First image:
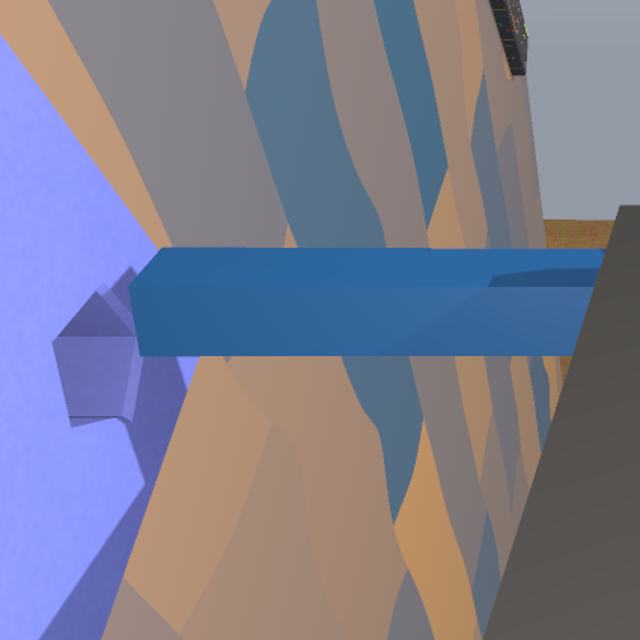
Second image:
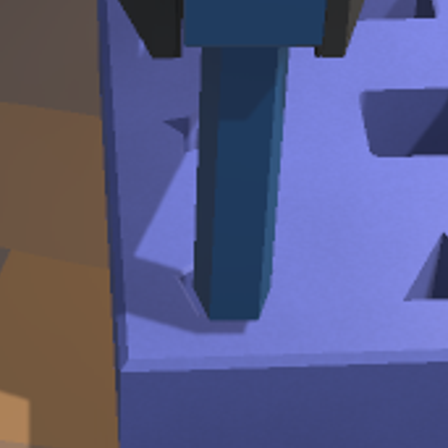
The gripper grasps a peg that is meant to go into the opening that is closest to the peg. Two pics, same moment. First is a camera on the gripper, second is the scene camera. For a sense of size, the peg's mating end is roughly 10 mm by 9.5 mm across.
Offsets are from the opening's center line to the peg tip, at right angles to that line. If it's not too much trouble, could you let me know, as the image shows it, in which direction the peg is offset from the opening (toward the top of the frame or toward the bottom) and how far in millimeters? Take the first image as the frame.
Toward the top of the frame, 4.9 mm
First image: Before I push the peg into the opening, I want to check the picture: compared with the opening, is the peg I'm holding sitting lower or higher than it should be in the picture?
higher
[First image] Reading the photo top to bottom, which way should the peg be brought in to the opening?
Toward the bottom
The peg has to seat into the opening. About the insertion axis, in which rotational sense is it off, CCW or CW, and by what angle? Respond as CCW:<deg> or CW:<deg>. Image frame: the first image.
CW:2
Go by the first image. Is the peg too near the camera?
No
